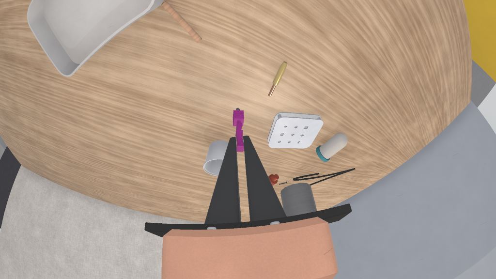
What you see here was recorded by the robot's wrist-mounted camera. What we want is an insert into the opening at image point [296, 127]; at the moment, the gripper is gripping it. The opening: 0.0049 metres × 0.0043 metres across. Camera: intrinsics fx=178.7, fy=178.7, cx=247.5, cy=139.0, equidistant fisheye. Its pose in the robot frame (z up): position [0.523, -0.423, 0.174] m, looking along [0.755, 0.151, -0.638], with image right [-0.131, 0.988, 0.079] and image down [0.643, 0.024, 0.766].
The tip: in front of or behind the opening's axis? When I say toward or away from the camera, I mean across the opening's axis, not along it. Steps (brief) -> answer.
Tip at (237, 108), opening at (296, 127)
Gap along the axis ≈ 23.3 mm
Pushed straight in, it lands at (236, 95)
Its miss has a component of 44.9 px toward the viewer
Scale that way ≈ 0.59 px/mm
Offset = 44.9 / 0.59 = 76.1 mm
=> in front
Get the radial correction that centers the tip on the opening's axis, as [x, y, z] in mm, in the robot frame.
[46.4, 86.6, 0.0]
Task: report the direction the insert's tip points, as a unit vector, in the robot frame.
[0.00, 0.00, -1.00]
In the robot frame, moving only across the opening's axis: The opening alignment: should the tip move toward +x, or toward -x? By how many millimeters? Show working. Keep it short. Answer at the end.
Move to the right ≈ 61.6 mm, along [-0.39, 0.92, 0.00]
Move away from the viewer ≈ 76.5 mm, along [0.92, 0.39, 0.00]
x: 61.6 × -0.39 + 76.5 × 0.92 = 46.4 mm
=> 46.4 mm +x
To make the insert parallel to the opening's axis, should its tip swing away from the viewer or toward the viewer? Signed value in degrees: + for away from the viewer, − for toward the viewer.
0
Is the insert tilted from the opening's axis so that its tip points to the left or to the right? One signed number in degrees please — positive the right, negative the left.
0
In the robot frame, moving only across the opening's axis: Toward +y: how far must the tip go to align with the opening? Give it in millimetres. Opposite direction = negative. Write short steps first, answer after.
Move to the right ≈ 61.6 mm, along [-0.39, 0.92, 0.00]
Move away from the viewer ≈ 76.5 mm, along [0.92, 0.39, 0.00]
y: 61.6 × 0.92 + 76.5 × 0.39 = 86.5 mm
=> 86.5
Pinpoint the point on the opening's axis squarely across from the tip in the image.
(300, 139)
